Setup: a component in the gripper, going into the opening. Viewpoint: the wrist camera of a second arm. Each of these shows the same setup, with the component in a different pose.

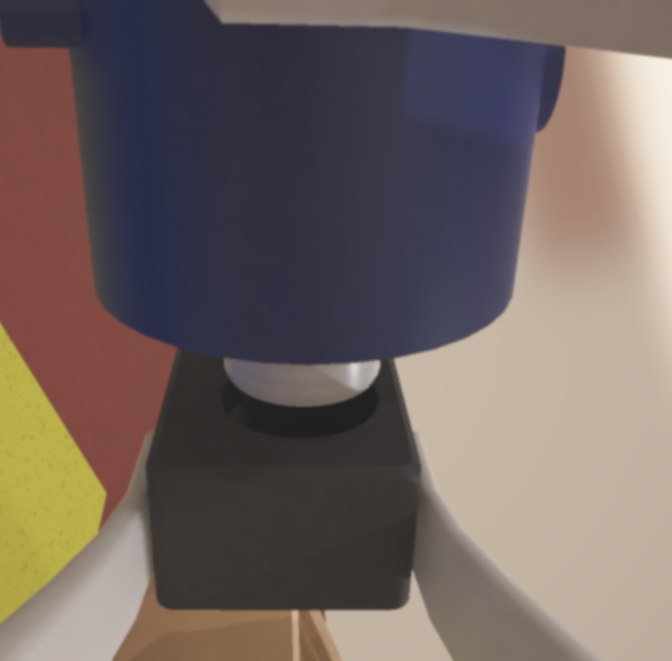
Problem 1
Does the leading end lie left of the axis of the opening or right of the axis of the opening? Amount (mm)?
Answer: 0.2 mm right

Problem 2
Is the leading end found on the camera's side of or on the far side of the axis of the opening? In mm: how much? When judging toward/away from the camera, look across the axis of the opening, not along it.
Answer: 0.1 mm to the far side

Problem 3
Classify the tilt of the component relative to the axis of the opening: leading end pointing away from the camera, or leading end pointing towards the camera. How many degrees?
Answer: 0°

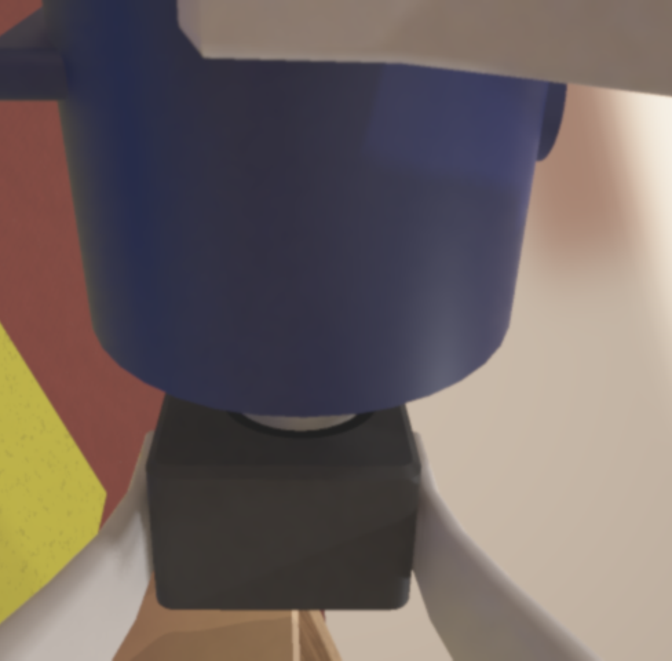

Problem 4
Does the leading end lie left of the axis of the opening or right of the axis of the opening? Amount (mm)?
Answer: 0.0 mm

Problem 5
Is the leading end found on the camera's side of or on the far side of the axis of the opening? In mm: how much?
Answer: 0.1 mm to the camera's side

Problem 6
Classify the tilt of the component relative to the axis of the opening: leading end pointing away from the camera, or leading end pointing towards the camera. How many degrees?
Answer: 6° away

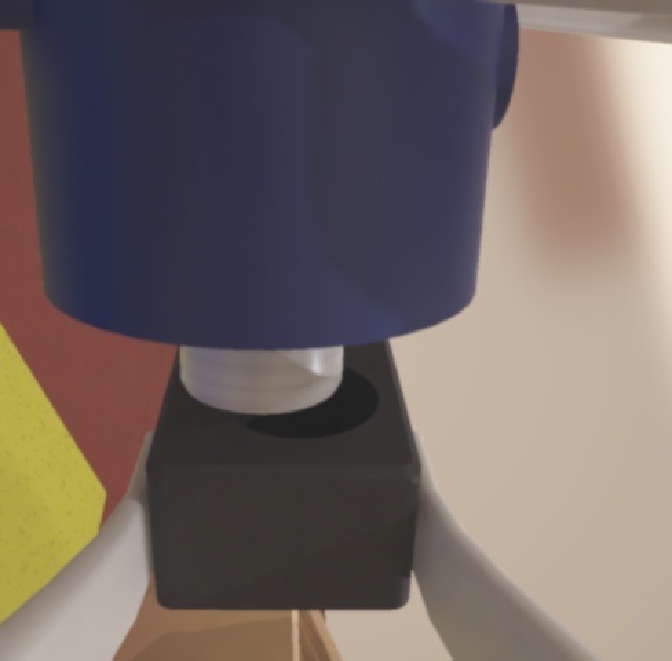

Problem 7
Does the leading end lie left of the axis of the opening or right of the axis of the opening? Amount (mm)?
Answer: 5.7 mm left

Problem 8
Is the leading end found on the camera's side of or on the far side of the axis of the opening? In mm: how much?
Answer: 4.3 mm to the camera's side

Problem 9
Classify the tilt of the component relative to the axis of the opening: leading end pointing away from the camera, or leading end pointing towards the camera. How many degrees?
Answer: 5° towards

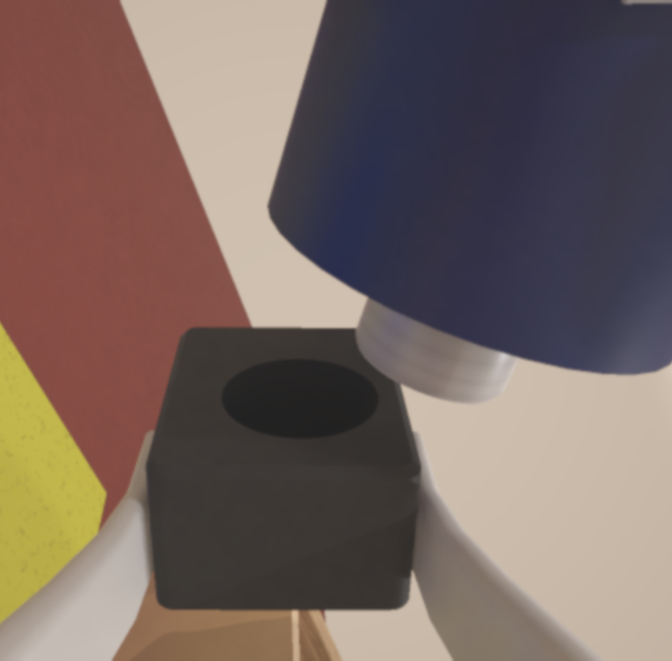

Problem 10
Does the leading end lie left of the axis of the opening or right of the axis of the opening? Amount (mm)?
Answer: 18.7 mm right

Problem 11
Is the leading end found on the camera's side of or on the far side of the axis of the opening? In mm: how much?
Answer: 0.2 mm to the camera's side

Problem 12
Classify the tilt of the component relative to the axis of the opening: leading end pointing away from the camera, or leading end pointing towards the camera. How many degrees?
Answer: 2° towards

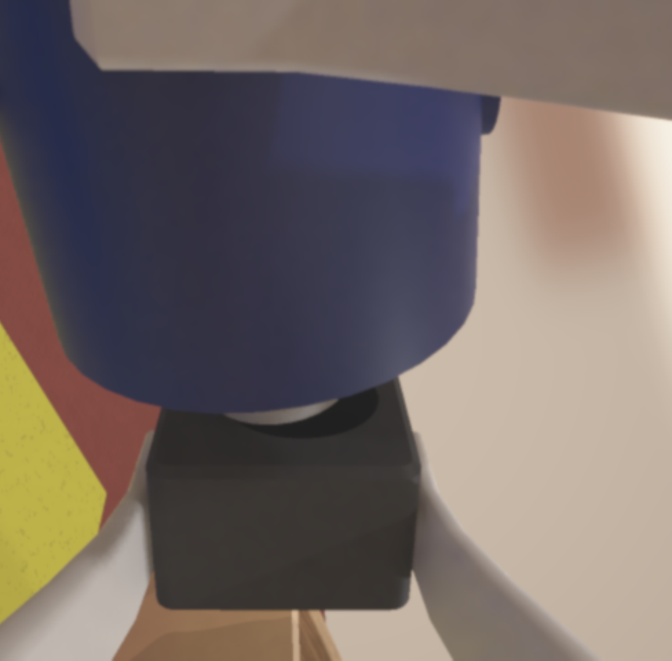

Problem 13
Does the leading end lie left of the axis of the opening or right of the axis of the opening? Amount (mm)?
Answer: 3.4 mm left

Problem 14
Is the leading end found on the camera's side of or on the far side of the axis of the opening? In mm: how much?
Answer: 0.3 mm to the far side

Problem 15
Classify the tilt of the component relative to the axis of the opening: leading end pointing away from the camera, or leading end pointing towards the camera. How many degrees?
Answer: 7° away

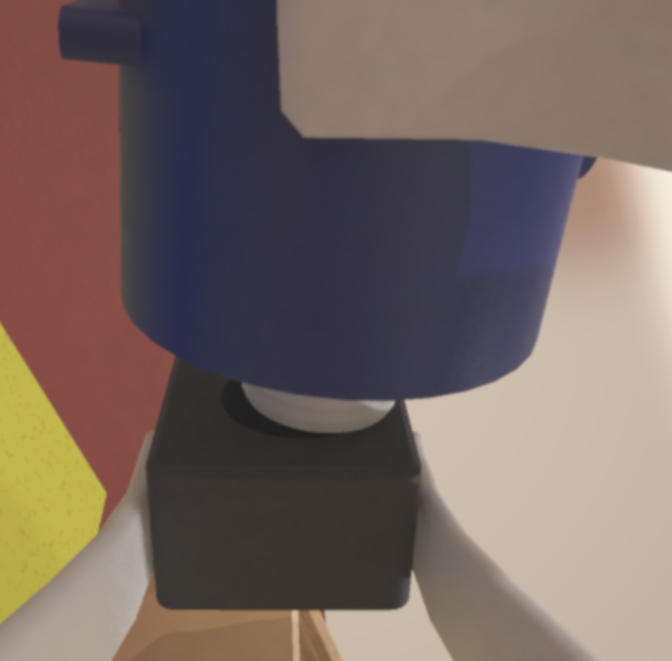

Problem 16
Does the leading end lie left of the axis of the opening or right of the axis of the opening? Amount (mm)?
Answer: 2.7 mm right

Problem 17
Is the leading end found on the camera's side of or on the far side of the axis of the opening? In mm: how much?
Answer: 1.2 mm to the camera's side

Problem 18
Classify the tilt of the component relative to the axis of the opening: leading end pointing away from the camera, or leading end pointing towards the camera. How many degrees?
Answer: 1° away

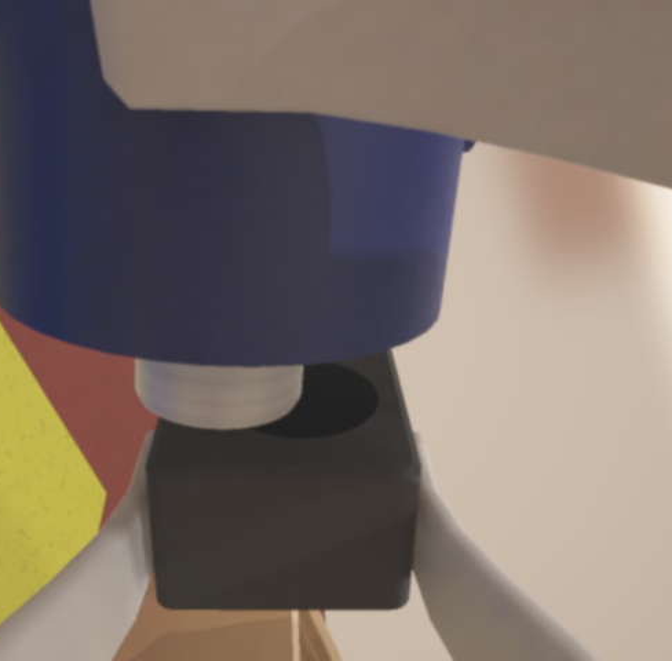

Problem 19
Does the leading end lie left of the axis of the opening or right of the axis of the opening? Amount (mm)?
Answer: 11.9 mm left

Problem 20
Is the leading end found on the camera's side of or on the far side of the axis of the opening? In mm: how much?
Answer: 7.5 mm to the camera's side

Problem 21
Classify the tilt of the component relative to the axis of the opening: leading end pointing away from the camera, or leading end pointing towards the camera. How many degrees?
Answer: 6° towards

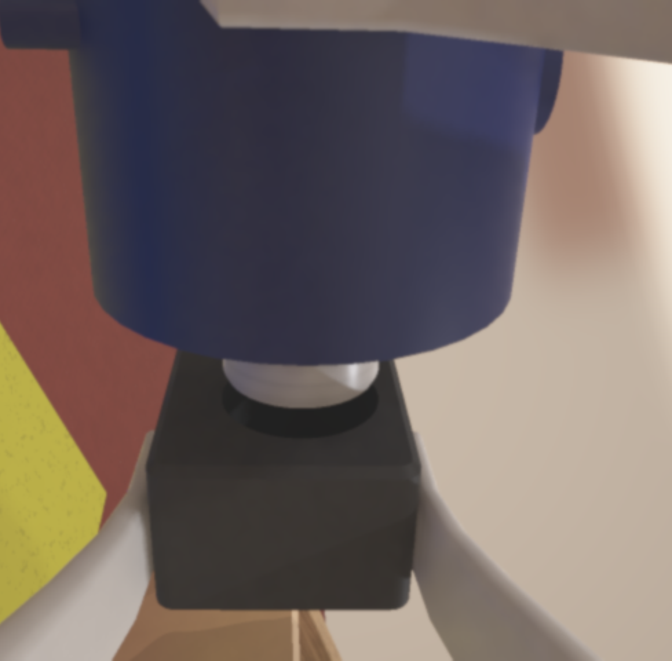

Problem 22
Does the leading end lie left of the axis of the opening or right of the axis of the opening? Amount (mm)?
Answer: 0.0 mm

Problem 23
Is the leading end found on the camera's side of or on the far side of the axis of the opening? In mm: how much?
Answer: 0.0 mm

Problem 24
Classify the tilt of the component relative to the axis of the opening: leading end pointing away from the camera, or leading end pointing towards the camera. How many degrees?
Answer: 0°
